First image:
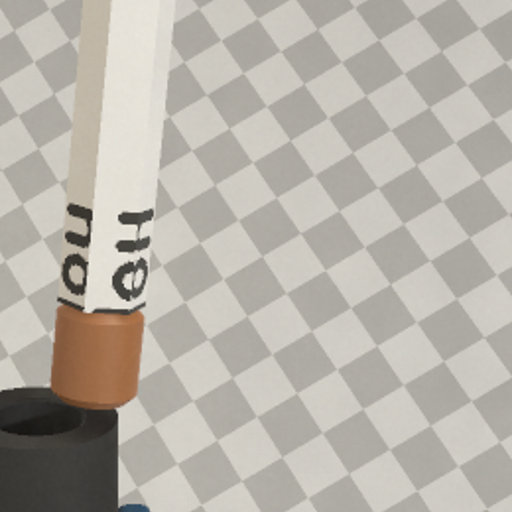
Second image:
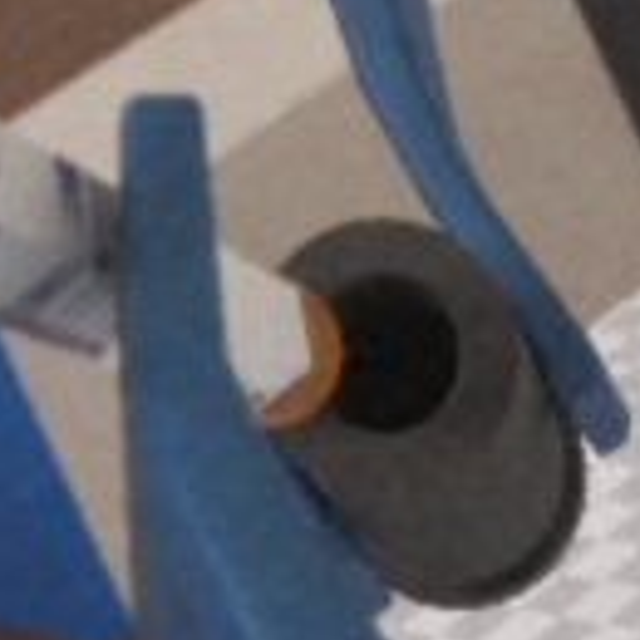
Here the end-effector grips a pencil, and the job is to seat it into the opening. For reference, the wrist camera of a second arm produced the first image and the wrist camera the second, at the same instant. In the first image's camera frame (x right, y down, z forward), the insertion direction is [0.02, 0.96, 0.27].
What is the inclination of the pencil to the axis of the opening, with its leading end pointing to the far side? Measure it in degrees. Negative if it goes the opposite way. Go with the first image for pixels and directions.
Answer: -4
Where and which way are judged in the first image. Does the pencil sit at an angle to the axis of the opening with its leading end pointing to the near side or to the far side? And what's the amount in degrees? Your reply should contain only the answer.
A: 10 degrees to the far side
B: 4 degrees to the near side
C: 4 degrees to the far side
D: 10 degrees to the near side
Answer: B
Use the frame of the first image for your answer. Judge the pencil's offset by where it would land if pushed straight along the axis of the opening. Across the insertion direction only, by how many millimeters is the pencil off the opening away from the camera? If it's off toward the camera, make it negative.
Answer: -3.1 mm
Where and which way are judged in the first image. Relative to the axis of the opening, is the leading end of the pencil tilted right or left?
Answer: left
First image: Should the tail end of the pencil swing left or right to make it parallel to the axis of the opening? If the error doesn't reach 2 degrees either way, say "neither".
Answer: left
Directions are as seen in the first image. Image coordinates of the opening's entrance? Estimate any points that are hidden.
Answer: [37, 416]
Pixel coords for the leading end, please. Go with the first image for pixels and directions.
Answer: [92, 398]
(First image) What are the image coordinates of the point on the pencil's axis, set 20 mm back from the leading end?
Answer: [110, 207]
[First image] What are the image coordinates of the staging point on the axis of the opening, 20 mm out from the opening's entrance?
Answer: [34, 233]
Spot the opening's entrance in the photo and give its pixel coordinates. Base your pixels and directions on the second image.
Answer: [382, 352]
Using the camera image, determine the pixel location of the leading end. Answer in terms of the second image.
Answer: [273, 352]
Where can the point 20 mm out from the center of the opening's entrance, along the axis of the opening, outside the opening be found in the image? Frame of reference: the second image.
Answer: [343, 287]
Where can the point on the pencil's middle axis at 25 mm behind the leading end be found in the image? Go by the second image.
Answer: [189, 315]
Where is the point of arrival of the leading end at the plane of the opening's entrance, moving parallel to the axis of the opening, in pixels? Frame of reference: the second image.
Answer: [280, 362]
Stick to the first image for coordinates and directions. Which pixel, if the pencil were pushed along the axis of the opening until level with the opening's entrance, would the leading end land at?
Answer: [92, 427]
